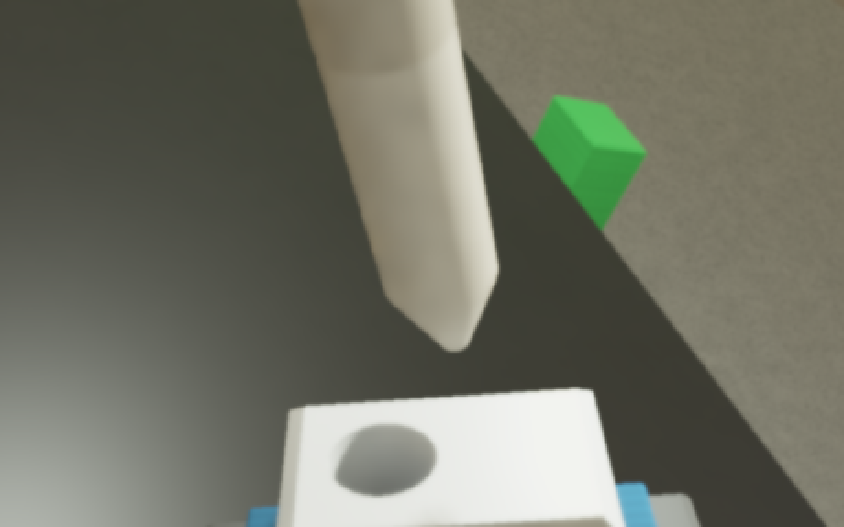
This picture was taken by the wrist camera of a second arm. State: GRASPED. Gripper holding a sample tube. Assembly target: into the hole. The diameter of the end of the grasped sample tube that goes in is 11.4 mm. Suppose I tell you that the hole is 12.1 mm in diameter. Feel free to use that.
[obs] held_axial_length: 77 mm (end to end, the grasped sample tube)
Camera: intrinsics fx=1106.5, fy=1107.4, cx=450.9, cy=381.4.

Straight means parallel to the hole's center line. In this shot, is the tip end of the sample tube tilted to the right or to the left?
It's tilted to the right.

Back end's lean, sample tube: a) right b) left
b

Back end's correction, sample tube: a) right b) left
a

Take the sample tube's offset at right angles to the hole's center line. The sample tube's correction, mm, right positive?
-8.8 mm

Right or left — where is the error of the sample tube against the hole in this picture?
Right

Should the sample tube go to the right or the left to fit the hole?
It should go to the left.

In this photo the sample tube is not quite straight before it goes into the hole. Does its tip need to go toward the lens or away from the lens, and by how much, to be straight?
Toward the lens, 13°

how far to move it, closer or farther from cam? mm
closer, 3.8 mm
